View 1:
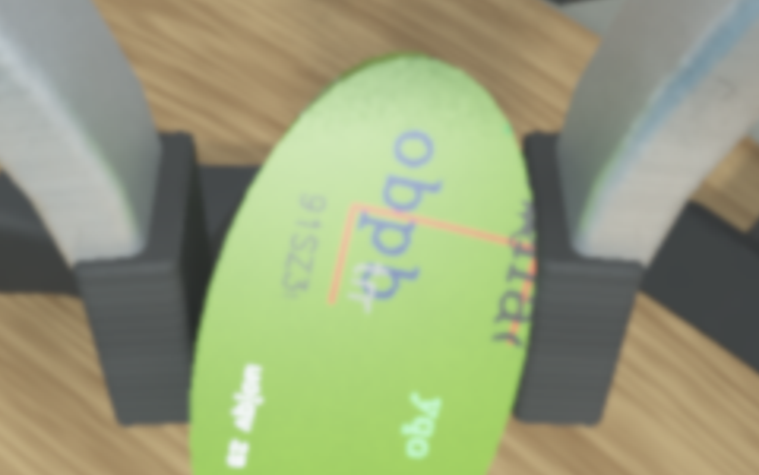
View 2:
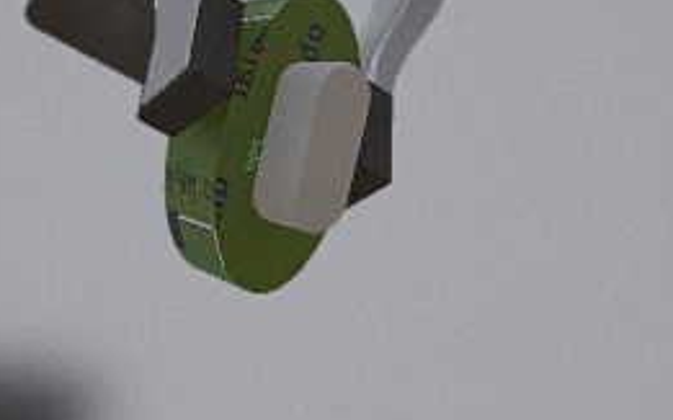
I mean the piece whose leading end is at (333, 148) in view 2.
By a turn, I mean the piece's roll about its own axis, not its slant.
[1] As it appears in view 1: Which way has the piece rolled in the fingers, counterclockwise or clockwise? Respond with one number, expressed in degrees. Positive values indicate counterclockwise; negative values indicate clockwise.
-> -13
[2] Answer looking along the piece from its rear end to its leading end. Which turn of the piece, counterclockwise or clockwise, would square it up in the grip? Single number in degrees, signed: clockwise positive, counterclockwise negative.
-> -13
